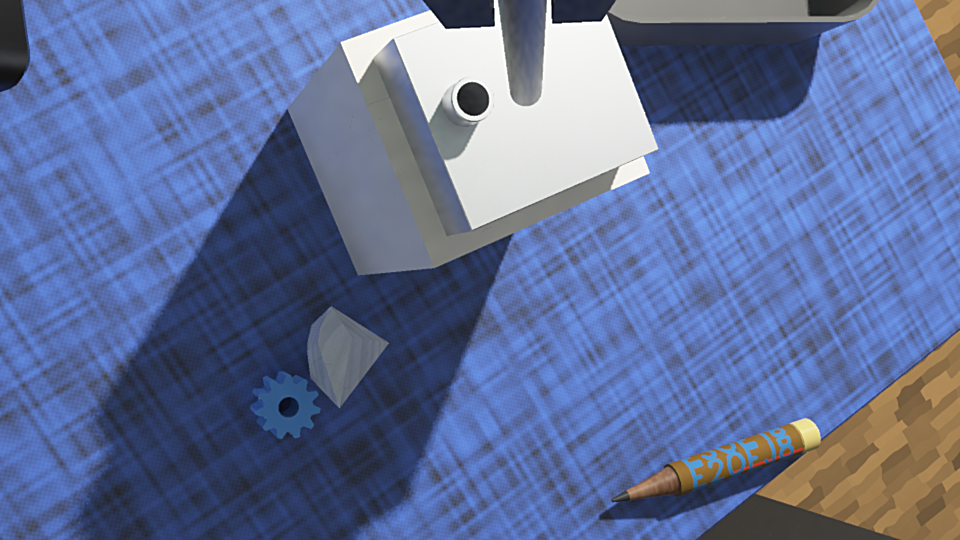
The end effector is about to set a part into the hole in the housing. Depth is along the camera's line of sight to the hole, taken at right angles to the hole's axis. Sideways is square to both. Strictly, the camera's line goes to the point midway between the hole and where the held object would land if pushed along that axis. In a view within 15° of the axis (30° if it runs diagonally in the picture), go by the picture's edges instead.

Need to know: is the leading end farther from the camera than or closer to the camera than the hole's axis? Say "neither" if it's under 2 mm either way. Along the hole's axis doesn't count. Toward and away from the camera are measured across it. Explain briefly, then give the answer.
Leading end at (525, 90), hole at (473, 98)
Gap along the axis ≈ 43.0 mm
Pushed straight in, it lands at (472, 118)
Its miss has a component of 10.0 px closer to the camera
Scale that way ≈ 3.22 px/mm
Offset = 10.0 / 3.22 = 3.1 mm
=> closer
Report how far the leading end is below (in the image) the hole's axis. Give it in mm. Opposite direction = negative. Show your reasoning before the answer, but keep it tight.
Leading end at (525, 90), hole at (473, 98)
Gap along the axis ≈ 43.0 mm
Pushed straight in, it lands at (472, 118)
Its miss has a component of 16.7 px down in the image
Scale that way ≈ 3.47 px/mm
Offset = 16.7 / 3.47 = 4.8 mm
=> 4.8
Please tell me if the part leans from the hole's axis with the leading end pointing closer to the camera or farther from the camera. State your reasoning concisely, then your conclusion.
Leading end at (525, 90)
50 mm back along its center line: (524, 49)
If it were straight, that would be at (613, 44)
The difference has a component of 74.1 px closer to the camera
At about 4.44 px/mm, that's 74.1 / 4.44 = 16.7 mm
Its tail end leans asin(16.7 / 50) = 20° that way, so its leading end points farther from the camera
=> farther
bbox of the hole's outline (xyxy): [456, 81, 489, 116]
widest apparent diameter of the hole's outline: 35 px
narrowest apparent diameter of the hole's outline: 32 px
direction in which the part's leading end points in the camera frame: [0.05, -0.01, 1.00]
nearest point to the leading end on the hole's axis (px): (526, 67)
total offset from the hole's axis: 5.7 mm
